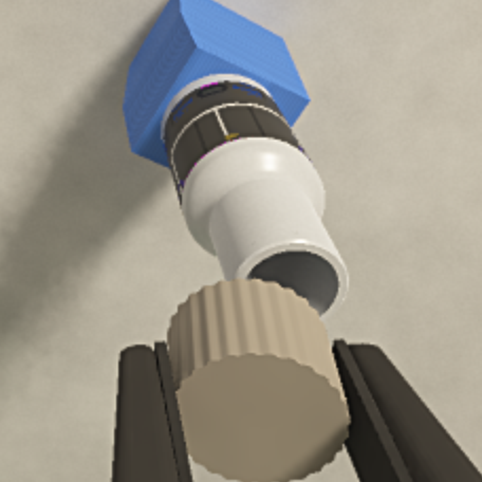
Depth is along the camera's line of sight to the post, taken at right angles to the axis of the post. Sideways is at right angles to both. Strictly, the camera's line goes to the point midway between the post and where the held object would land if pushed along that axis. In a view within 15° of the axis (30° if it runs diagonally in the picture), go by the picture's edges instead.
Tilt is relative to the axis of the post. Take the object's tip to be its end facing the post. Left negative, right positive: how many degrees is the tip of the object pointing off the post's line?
7°
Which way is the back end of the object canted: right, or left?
It's canted left.
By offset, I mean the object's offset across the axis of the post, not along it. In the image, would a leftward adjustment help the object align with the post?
No
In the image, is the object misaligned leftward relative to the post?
Yes
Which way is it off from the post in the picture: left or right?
Left
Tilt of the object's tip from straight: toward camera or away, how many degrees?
Away, 3°
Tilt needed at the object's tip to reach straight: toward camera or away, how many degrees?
Toward, 3°
